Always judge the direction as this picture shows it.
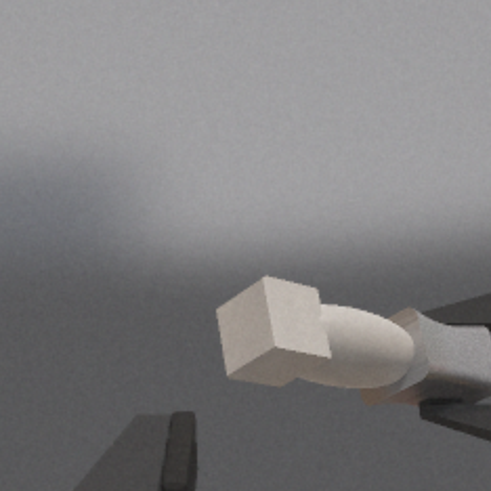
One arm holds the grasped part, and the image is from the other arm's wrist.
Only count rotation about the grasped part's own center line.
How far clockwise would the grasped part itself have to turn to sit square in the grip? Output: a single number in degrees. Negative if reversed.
+10
